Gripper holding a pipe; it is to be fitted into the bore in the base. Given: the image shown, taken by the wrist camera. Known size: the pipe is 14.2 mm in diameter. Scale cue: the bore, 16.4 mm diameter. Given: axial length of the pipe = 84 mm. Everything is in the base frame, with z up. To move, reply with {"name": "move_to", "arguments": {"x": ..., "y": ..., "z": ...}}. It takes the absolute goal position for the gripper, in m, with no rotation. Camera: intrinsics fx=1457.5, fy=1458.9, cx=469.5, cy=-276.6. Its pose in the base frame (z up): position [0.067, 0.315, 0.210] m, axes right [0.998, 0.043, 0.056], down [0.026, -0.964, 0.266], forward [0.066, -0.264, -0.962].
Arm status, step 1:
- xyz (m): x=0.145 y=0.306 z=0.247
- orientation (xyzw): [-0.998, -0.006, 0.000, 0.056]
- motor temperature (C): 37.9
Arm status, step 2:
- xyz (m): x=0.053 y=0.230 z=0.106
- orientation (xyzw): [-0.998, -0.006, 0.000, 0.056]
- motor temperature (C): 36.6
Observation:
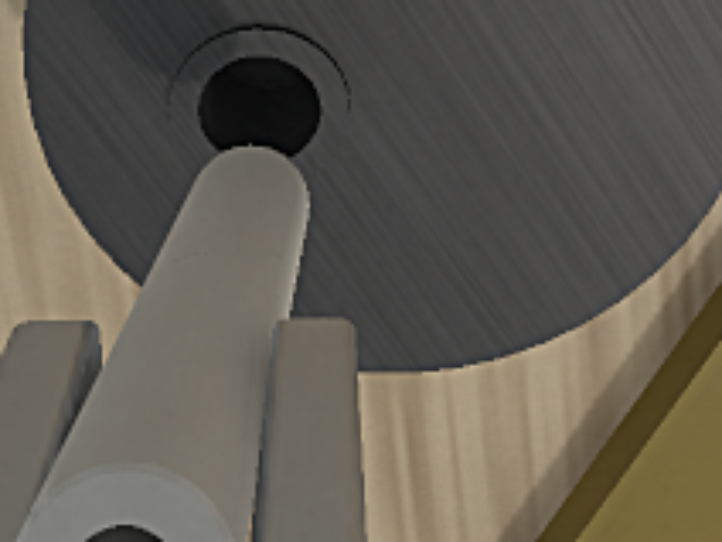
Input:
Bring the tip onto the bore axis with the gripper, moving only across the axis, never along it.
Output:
{"name": "move_to", "arguments": {"x": 0.053, "y": 0.231, "z": 0.106}}
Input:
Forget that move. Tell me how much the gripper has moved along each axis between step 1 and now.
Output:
x=-0.092 y=-0.076 z=-0.141
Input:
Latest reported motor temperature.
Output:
36.6 C
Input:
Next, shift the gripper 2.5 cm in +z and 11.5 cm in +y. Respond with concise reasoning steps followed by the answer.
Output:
Now at x=0.053 y=0.230 z=0.106
Move by x=0.000 y=0.115 z=0.025
x: 0.053 + 0.000 = 0.053
y: 0.230 + 0.115 = 0.345
z: 0.106 + 0.025 = 0.131
Answer: {"name": "move_to", "arguments": {"x": 0.053, "y": 0.345, "z": 0.131}}
